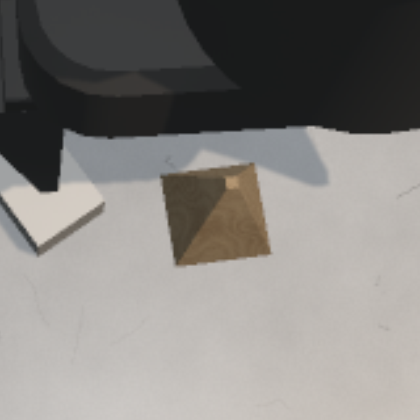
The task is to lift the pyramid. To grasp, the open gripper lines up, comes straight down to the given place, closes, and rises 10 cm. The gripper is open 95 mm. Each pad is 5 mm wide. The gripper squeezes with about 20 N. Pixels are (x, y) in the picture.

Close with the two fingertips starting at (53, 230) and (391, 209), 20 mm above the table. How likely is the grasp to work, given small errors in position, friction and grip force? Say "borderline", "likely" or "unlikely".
borderline
